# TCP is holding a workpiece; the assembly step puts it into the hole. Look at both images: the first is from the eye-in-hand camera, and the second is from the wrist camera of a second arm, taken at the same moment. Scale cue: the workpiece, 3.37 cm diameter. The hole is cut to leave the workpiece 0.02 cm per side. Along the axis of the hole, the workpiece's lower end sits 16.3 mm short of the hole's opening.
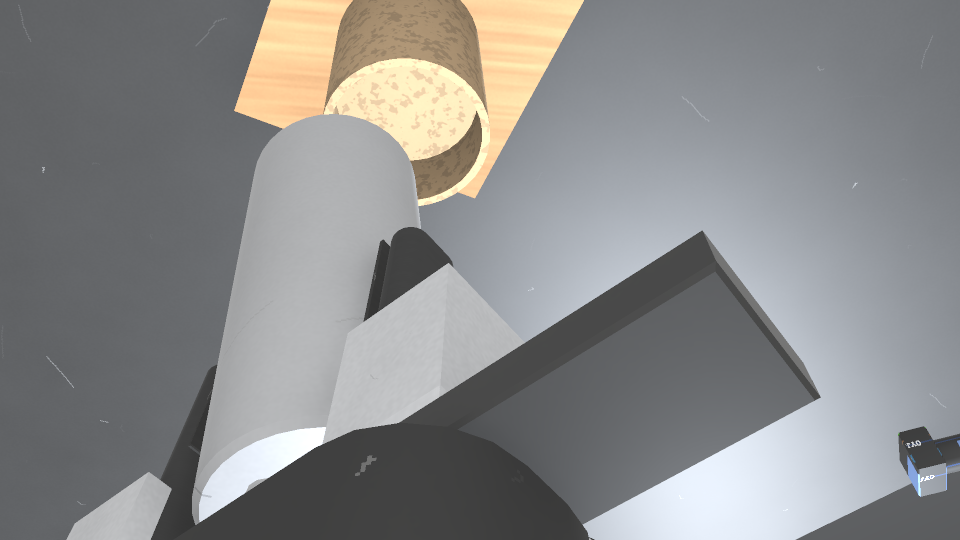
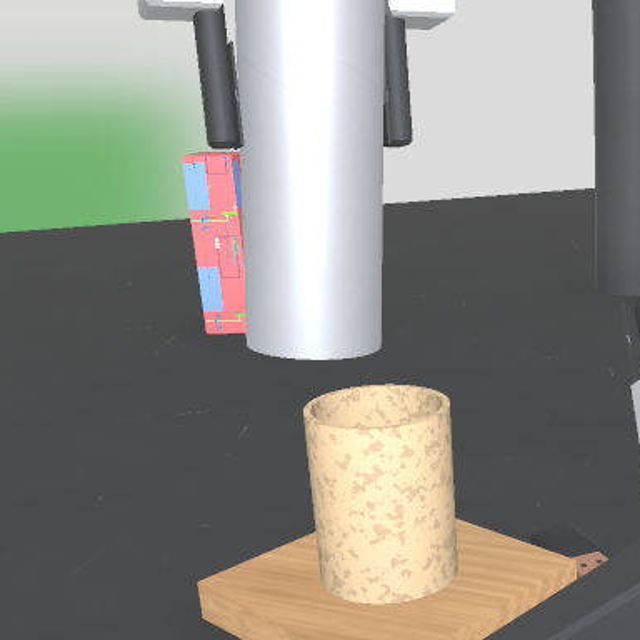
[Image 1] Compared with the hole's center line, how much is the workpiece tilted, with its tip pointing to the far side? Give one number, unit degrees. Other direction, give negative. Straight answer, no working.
4

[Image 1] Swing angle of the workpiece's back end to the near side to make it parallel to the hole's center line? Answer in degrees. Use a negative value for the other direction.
-4

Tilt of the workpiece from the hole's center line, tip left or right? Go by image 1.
Left

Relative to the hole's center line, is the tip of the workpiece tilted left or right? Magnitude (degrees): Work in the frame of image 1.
Left, 3°

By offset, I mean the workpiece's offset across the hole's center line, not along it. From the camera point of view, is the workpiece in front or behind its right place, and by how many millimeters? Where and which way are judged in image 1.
Behind, 4.5 mm

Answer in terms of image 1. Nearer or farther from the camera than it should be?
farther

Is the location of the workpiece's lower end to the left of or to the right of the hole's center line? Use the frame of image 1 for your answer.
Left

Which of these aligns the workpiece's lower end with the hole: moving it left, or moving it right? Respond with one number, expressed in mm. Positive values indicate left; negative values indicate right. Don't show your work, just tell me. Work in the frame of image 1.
-14.3
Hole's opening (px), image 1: [406, 137]
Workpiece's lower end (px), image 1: [335, 187]
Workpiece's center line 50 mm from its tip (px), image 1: [330, 337]
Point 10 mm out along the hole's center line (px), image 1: [405, 160]
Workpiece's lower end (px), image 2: [314, 344]
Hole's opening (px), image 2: [377, 405]
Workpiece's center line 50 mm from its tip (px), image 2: [312, 139]
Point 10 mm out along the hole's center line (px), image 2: [374, 368]
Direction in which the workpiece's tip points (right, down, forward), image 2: [-0.06, 0.94, 0.34]
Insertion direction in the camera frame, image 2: [0.01, 0.93, 0.38]
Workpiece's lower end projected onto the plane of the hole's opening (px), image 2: [320, 404]
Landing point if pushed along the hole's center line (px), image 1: [341, 148]

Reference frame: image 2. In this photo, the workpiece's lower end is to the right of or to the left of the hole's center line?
Left

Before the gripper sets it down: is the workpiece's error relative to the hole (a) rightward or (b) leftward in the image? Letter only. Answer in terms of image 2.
b
